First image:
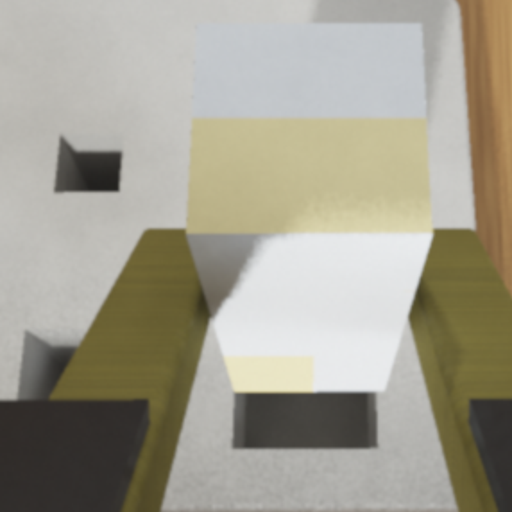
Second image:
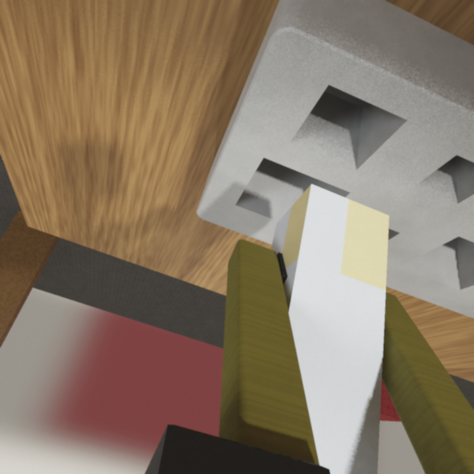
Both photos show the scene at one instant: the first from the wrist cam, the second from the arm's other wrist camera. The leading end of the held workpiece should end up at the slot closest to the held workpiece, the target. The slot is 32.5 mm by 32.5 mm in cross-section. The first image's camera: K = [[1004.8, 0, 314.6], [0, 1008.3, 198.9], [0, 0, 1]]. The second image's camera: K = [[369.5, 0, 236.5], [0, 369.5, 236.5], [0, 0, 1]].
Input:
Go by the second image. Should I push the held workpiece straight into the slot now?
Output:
Yes. It's lined up and straight, so slide it straight in.
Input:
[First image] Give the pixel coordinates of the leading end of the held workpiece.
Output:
[309, 318]
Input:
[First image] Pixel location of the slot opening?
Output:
[305, 376]
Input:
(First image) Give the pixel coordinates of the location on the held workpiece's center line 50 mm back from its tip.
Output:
[309, 219]
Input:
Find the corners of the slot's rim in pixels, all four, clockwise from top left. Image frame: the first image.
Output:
[236, 307], [374, 307], [378, 448], [231, 449]
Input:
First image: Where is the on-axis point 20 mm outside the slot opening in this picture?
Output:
[304, 353]
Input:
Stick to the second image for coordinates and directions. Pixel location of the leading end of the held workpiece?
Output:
[328, 219]
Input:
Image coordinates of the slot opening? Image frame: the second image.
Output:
[344, 132]
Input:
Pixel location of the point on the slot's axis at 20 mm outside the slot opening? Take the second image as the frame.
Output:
[339, 170]
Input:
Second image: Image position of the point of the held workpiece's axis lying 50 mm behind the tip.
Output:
[308, 366]
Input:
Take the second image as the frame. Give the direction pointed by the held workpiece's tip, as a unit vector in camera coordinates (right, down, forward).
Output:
[0.23, -0.85, 0.48]
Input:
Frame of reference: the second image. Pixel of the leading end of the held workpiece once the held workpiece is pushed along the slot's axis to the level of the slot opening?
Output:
[340, 132]
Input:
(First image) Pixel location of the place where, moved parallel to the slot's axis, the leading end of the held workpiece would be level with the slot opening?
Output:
[310, 371]
